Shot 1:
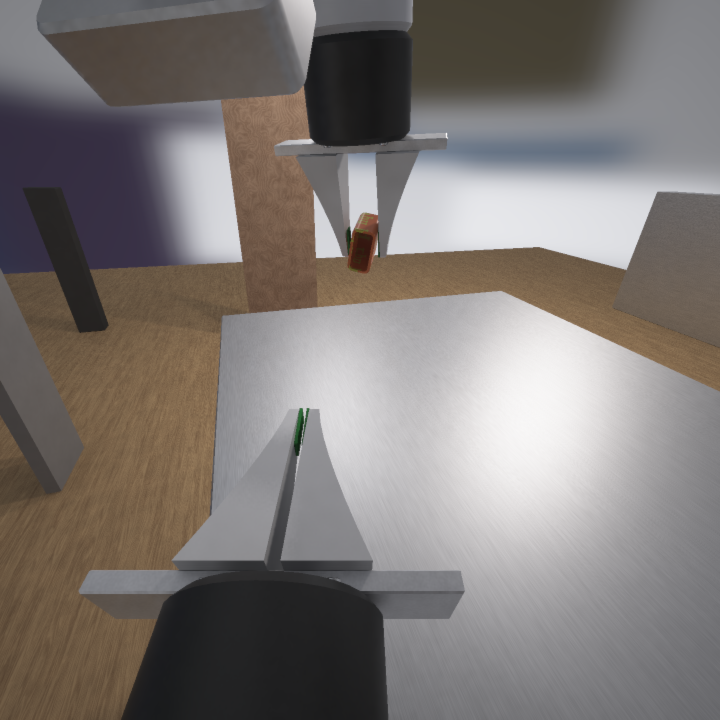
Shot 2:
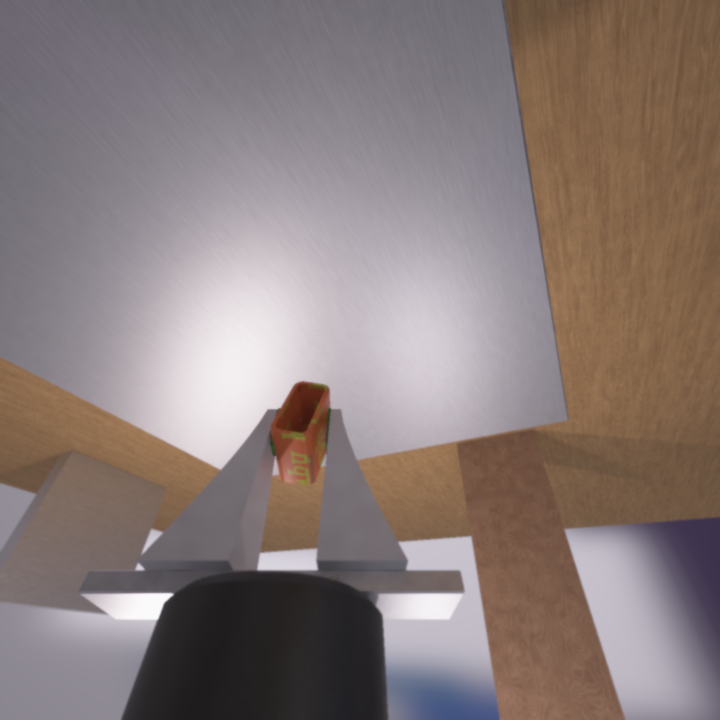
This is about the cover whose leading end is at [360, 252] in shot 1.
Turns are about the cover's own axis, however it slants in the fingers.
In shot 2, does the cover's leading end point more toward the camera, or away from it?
toward
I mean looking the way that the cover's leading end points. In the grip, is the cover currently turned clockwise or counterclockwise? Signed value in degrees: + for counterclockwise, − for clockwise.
+12.7
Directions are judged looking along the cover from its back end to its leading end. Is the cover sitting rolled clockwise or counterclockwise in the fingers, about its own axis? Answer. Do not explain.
counterclockwise
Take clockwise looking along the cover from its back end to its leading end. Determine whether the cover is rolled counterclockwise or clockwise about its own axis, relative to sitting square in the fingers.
counterclockwise
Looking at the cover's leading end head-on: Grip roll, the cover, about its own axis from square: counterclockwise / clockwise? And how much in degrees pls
clockwise, 12.7°
